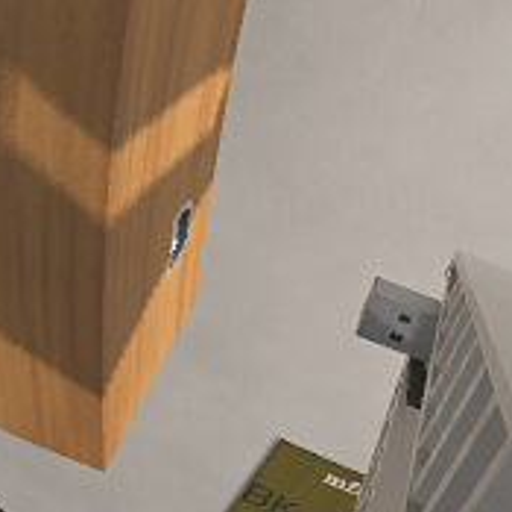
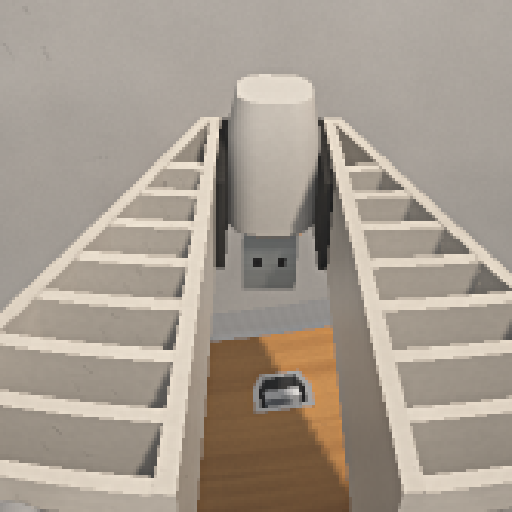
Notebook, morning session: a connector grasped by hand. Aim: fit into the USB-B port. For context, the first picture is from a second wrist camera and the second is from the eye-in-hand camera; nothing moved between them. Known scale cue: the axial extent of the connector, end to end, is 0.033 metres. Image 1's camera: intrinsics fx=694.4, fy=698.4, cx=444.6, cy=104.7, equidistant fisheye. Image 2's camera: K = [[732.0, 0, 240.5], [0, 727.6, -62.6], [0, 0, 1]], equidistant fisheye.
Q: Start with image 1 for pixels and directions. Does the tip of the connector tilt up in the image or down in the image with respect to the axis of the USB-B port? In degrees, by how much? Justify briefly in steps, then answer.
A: Tip at (366, 301)
10 mm back along its center line: (428, 325)
If it were straight, that would be at (431, 317)
The difference has a component of 8.2 px down in the image
At about 6.58 px/mm, that's 8.2 / 6.58 = 1.2 mm
Its back end leans asin(1.2 / 10) = 7° that way, so its tip points up in the image
So: Up, 7°
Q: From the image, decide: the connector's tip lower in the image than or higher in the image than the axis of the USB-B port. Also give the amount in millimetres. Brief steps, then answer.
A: Tip at (366, 301), USB-B port at (180, 234)
Gap along the axis ≈ 30.6 mm
Pushed straight in, it lands at (172, 245)
Its miss has a component of 12.6 px down in the image
Scale that way ≈ 6.48 px/mm
Offset = 12.6 / 6.48 = 1.9 mm
So: Lower, 1.9 mm
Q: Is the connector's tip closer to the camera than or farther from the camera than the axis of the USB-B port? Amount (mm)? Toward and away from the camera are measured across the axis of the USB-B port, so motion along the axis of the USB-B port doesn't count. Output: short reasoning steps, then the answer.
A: Image 1: tip at (366, 301), USB-B port at (180, 234)
Image 2: tip at (268, 276), USB-B port at (282, 390)
Let g be the gap along the axis, d the offset away from image 1's camera, and s the offset downward in image 1
s ≈ 1.9 mm
In image 1 it looks 29.1 mm out along the axis: 0.97 g + 0.23 d = 29.1
In image 2 it looks 0.0 mm across the axis (right is positive): 0.55 d + 0.84 s = 0.0
Solving: g = 30.7 mm, d = -2.9 mm
So: Closer, 2.9 mm
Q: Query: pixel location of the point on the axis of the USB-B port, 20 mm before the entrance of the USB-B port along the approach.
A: (302, 271)
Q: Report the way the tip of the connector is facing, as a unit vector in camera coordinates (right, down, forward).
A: [-0.92, -0.39, -0.07]
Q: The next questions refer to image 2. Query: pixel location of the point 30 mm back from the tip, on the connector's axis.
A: (274, 109)
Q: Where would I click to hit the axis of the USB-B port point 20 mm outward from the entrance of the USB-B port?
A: (272, 312)
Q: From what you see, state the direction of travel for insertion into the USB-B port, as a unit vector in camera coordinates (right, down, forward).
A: [0.11, 0.98, 0.18]
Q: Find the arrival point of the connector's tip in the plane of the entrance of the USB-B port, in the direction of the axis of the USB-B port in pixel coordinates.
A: (283, 404)
